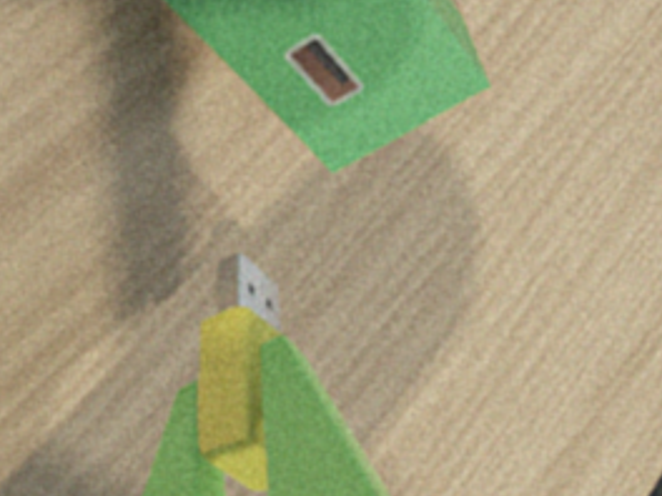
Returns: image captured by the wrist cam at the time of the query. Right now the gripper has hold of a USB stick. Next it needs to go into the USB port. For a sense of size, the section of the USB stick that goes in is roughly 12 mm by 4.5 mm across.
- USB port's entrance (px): (324, 71)
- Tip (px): (248, 273)
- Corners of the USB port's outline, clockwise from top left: (287, 54), (315, 36), (360, 87), (332, 103)
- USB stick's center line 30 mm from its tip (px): (251, 437)
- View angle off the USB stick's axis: 53.8°
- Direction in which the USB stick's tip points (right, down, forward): [0.02, -0.73, 0.68]
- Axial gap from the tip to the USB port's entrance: 8.3 mm
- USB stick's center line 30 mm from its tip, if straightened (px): (267, 430)

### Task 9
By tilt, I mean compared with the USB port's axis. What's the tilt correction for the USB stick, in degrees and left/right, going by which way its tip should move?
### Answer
5.0° left

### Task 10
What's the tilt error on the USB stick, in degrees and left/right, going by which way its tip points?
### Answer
5.0° right

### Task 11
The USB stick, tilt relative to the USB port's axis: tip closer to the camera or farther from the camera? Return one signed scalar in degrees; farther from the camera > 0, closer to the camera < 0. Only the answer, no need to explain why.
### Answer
-3.1

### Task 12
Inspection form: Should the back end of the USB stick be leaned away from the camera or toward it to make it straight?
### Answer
The back end should be leaned 3.1° toward the camera.

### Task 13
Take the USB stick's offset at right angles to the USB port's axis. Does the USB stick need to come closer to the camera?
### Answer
Yes.

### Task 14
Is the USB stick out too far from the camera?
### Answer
Yes

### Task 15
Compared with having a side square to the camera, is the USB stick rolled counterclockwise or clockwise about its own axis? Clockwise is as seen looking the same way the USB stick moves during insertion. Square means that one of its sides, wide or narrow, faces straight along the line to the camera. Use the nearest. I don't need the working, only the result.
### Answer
Counterclockwise

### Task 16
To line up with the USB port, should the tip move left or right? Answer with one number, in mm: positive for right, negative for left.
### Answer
17.1

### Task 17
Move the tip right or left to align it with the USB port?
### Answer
Right
